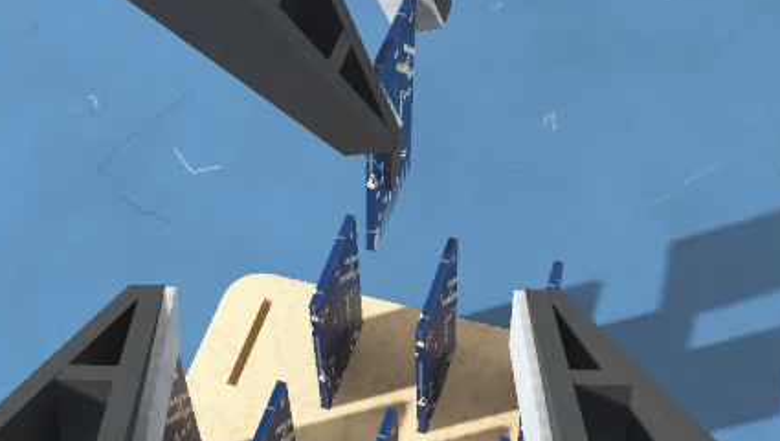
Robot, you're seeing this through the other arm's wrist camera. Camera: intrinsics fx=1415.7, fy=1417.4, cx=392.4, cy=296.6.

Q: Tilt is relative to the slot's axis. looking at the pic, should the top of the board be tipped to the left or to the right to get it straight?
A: left
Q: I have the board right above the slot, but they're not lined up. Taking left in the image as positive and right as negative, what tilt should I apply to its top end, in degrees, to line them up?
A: 3°
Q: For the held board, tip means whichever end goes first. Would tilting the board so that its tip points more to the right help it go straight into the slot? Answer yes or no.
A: yes
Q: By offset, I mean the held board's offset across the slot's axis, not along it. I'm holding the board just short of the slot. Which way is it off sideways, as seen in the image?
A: Right.
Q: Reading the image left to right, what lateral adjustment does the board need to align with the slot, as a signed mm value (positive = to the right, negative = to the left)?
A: -27.6 mm
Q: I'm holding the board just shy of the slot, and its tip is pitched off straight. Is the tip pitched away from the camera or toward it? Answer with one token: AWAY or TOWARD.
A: TOWARD
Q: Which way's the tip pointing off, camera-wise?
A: Toward the camera.
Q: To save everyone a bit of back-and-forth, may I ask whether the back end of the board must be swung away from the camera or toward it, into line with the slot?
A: Toward
